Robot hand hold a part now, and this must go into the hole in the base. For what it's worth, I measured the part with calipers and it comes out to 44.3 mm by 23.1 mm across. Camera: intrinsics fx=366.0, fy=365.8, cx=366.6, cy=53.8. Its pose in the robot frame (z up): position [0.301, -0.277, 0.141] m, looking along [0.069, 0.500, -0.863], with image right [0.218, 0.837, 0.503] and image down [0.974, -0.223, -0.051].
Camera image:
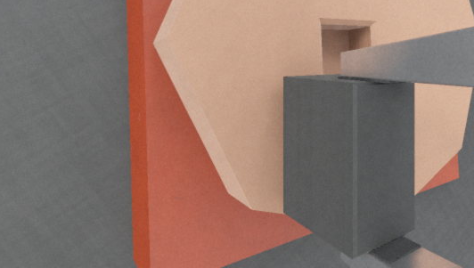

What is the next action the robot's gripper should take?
Swing the part's tail end 3° up in the image and 2° toward the camera, pivoting on its leading end. Shift the part 22 mm up in the image and 16 mm away from the camera. Then guide it straight in.

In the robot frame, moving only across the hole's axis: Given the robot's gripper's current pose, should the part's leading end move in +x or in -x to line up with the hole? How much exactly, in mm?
-x, 14 mm

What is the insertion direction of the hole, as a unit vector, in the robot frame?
[-0.03, -0.16, -0.99]

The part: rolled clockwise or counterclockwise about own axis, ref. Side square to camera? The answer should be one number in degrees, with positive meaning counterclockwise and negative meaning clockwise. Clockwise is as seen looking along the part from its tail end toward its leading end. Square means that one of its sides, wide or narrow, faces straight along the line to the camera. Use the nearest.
23

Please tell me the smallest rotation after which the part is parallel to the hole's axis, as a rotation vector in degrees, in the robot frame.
[1, -3, 0]
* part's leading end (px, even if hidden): [312, 138]
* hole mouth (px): [352, 82]
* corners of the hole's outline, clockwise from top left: [323, 23], [373, 25], [378, 135], [329, 146]
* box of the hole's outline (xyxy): [323, 23, 378, 146]
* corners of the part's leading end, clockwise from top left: [284, 78], [337, 76], [337, 192], [284, 208]
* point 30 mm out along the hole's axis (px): [408, 82]
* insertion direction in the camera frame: [-0.63, 0.05, 0.77]
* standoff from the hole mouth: 3 mm
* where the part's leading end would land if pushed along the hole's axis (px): [308, 137]
